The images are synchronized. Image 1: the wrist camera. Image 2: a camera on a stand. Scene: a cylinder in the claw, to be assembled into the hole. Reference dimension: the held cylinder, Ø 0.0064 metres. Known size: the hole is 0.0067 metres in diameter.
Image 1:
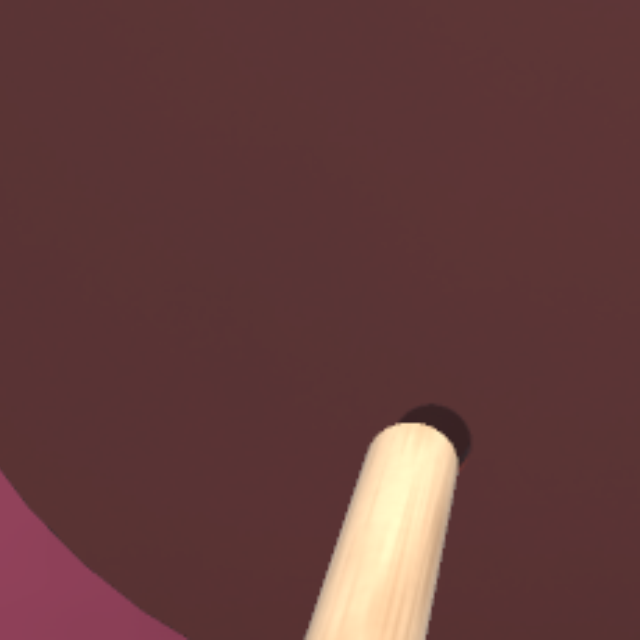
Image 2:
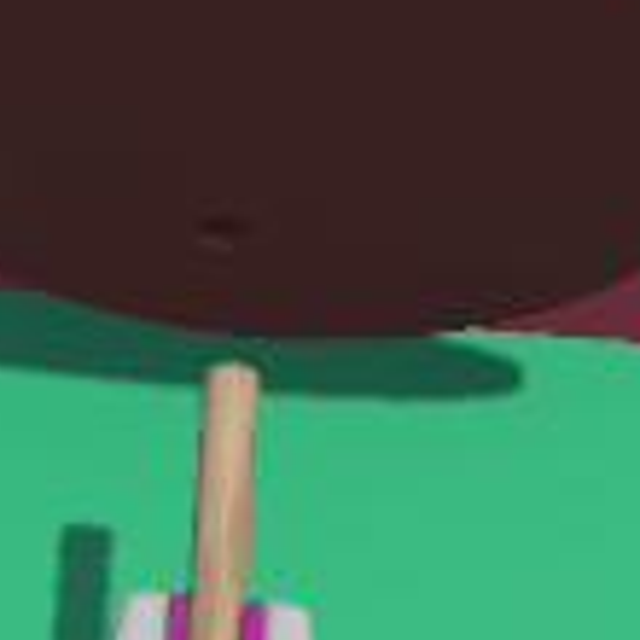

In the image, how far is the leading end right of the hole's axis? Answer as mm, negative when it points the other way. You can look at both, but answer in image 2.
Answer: 2.3

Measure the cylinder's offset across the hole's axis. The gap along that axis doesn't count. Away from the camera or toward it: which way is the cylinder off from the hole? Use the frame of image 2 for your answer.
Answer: toward

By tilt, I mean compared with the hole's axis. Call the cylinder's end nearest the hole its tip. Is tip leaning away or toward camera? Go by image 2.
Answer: toward

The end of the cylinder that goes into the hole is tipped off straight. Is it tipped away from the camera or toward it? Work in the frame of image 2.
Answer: toward

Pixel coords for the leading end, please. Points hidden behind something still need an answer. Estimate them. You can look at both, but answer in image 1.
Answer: (413, 460)

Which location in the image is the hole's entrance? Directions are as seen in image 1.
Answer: (431, 443)

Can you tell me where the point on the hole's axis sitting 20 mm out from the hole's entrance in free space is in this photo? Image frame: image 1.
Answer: (394, 571)

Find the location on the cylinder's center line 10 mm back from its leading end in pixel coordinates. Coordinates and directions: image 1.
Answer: (389, 551)

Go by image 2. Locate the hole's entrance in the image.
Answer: (221, 232)

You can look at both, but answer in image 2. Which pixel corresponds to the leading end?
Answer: (231, 372)

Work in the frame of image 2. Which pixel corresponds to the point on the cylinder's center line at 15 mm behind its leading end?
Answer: (222, 498)

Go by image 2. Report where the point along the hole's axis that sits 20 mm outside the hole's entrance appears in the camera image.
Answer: (210, 383)

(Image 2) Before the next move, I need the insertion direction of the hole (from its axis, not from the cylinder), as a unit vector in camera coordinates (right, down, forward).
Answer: [0.06, -0.80, 0.59]

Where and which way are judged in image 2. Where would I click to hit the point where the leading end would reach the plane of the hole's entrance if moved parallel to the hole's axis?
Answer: (244, 192)

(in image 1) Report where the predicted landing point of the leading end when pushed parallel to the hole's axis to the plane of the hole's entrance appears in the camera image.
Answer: (452, 333)

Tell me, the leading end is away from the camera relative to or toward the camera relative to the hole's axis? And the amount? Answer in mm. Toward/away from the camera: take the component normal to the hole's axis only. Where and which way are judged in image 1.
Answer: 10.2 mm toward

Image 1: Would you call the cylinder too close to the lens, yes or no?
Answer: Yes
